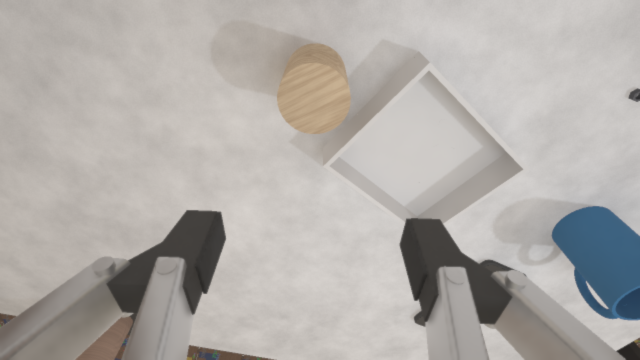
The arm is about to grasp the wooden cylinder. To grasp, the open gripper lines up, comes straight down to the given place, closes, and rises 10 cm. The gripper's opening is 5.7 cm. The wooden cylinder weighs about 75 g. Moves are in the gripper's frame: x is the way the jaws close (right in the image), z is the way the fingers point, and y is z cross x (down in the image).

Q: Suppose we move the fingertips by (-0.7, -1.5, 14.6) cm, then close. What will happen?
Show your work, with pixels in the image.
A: Open fingertips: (266, 57) and (351, 61)
Their height above the table: 5.3 cm
Way in: clear.
The fingers overlap it by 0.7 cm from their tips.
They only catch its edge, so the first finger pushes it aside.
Answer: A finger catches its edge, and pushes it aside.

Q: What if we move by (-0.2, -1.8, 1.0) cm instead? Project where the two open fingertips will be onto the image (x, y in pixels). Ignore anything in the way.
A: (218, 159) and (401, 166)

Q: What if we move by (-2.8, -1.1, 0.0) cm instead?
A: (122, 193) and (314, 201)
